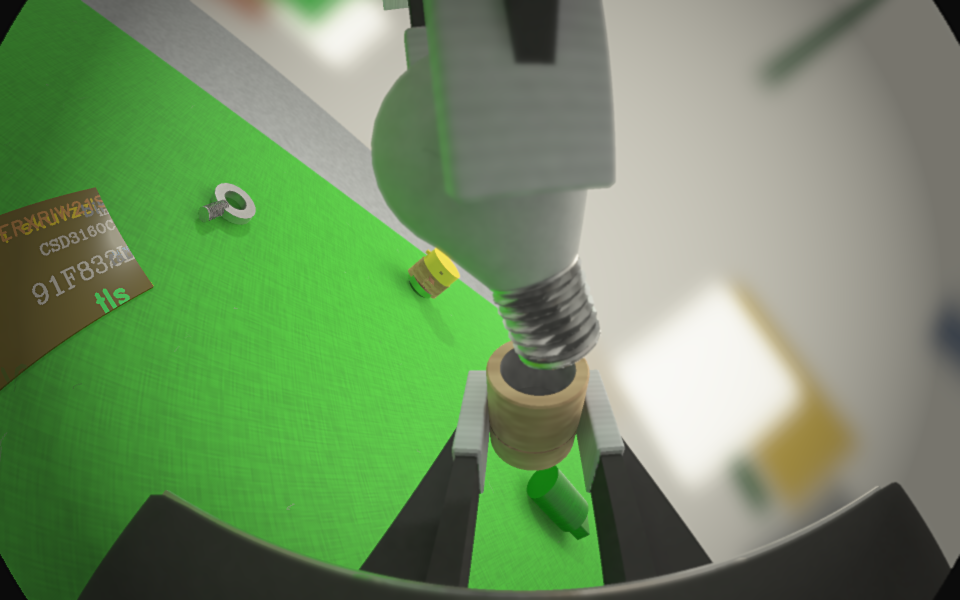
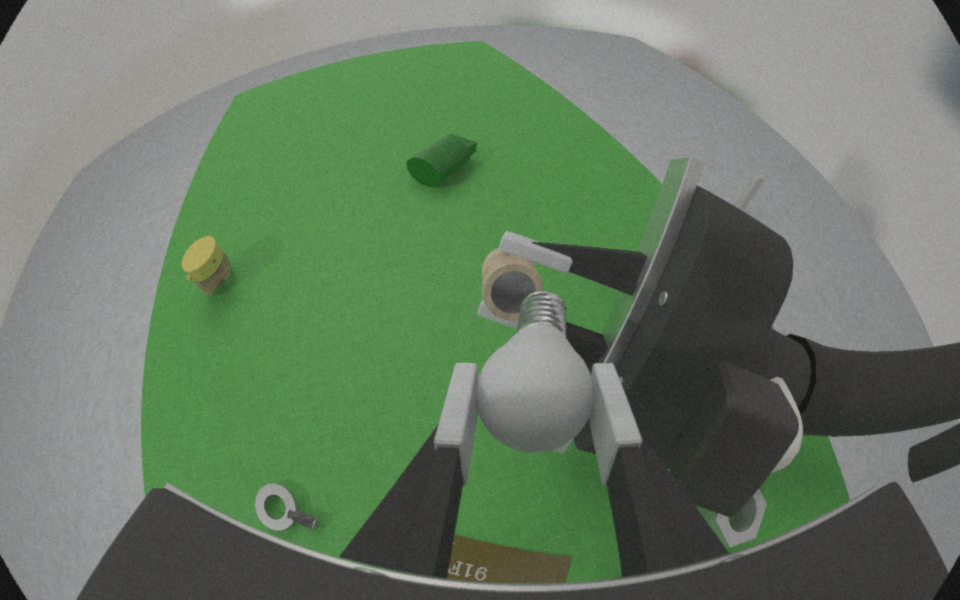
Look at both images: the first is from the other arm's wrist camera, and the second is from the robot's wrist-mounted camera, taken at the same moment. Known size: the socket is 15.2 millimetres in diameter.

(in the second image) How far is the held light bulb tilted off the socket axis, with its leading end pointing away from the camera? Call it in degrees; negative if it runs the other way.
-14
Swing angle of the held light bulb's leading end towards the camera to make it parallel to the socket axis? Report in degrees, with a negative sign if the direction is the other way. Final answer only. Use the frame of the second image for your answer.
-14
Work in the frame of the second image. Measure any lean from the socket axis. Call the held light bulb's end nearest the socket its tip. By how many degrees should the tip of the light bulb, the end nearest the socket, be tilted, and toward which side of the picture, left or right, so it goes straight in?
17° to the left
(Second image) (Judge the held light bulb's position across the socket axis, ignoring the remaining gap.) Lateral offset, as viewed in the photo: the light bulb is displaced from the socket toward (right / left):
Right
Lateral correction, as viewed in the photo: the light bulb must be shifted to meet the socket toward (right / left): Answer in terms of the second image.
Left
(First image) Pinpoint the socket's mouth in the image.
(538, 367)
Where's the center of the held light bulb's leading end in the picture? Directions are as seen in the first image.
(559, 342)
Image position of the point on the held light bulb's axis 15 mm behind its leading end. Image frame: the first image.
(527, 257)
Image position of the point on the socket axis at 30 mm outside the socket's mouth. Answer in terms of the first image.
(545, 219)
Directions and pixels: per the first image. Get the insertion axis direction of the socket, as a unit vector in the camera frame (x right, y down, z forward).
[0.06, 0.84, 0.54]
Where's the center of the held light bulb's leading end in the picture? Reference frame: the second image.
(543, 308)
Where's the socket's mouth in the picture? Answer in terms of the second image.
(513, 292)
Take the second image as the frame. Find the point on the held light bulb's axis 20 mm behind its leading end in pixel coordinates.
(538, 359)
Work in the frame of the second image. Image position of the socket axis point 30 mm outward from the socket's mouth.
(524, 337)
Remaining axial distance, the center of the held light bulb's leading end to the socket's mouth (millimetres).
13 mm
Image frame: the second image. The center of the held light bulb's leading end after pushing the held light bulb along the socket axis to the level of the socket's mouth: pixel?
(537, 292)
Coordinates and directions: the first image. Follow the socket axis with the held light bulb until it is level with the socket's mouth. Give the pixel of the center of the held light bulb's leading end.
(553, 395)
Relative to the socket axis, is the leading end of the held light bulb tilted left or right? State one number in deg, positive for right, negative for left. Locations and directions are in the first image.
21
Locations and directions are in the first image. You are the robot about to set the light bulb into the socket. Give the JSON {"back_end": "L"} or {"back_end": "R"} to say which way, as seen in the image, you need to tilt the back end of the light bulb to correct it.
{"back_end": "R"}
